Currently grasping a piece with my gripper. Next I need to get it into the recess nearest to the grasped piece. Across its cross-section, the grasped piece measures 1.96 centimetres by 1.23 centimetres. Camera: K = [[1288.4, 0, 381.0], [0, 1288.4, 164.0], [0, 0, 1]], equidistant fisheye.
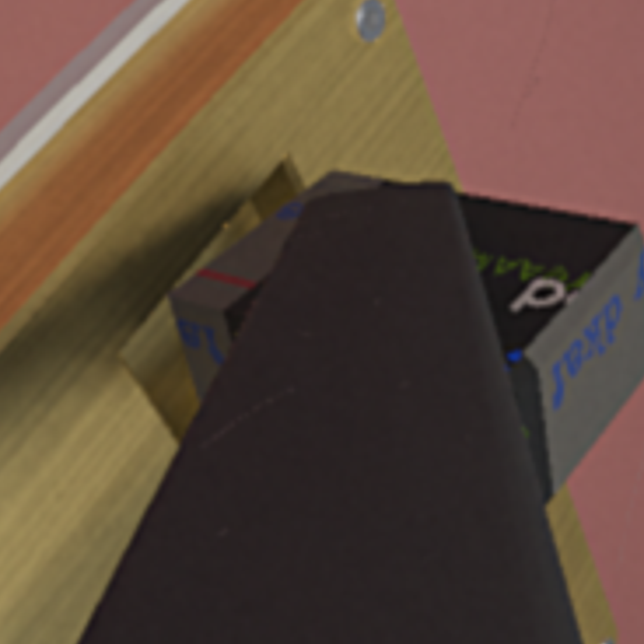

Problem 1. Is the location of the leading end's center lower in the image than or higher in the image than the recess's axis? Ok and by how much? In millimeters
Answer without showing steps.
higher, 2.1 mm
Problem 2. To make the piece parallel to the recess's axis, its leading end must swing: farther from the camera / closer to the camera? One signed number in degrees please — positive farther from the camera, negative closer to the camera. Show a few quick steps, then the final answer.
If it were straight, the piece would be seen about 51° from end-on
It's seen about 51° from end-on
Its tail end leans 51 - 51 = 0°
So: 0
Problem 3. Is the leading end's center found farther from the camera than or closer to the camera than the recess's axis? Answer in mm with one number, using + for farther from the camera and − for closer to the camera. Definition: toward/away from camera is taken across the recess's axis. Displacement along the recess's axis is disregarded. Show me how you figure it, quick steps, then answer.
Leading end at [262, 293], recess at [244, 316]
Gap along the axis ≈ 3.9 mm
Pushed straight in, it lands at [225, 283]
Its miss has a component of 27.0 px closer to the camera
Scale that way ≈ 8.01 px/mm
Offset = 27.0 / 8.01 = 3.4 mm
So: -3.4
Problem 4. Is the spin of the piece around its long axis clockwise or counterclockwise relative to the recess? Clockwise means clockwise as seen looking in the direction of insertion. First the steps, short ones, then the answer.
Across its leading end, its midline runs from [247, 236] to [275, 347]
Matched to the recess, that would run from [237, 246] to [285, 337]
So it's rolled about 14° clockwise
So: clockwise
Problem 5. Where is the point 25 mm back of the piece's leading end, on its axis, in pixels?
[542, 365]
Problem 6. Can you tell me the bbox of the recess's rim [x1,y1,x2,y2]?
[125, 161, 344, 471]
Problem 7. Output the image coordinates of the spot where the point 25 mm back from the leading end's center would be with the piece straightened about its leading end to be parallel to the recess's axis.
[542, 365]
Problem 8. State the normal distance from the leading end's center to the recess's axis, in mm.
4.0 mm
